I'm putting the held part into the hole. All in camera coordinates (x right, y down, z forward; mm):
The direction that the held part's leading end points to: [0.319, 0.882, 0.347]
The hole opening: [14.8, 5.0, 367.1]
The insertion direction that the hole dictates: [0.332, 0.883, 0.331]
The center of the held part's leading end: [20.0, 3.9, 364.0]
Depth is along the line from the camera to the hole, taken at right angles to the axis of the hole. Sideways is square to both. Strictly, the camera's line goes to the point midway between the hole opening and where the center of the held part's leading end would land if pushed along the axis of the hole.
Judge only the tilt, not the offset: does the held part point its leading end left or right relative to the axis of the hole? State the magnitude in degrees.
1° left

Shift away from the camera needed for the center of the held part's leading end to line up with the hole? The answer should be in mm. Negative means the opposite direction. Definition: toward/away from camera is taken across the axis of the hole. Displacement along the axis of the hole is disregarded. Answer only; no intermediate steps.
3.0

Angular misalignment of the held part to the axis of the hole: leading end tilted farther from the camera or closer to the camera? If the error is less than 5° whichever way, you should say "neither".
neither

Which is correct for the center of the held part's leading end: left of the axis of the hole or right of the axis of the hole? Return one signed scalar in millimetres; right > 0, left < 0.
5.4
